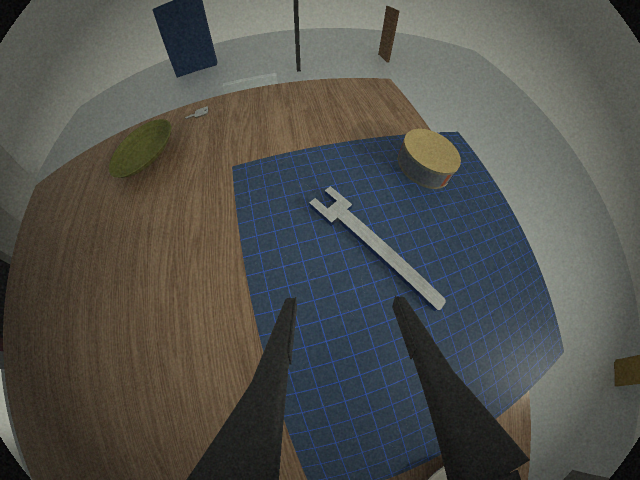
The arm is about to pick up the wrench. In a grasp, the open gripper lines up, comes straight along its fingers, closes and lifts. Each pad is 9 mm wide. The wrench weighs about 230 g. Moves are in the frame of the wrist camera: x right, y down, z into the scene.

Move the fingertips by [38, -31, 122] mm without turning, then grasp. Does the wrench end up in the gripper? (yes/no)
no

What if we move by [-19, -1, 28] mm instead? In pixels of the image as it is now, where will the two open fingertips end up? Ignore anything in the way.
[273, 290] and [355, 291]

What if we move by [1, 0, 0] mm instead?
[298, 302] and [395, 301]

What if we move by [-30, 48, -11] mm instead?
[247, 379] and [342, 383]

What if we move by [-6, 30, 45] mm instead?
[295, 324] and [367, 323]
